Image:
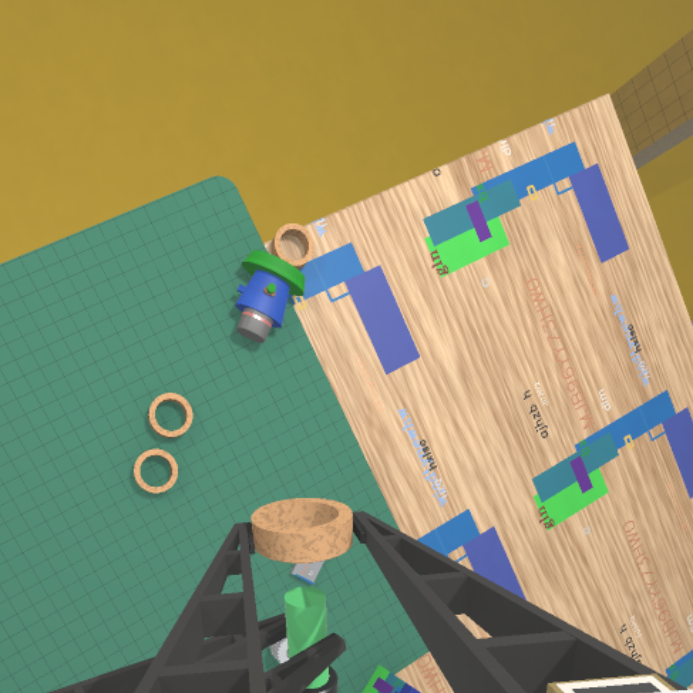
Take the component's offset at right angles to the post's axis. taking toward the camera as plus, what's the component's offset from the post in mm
-5.3 mm
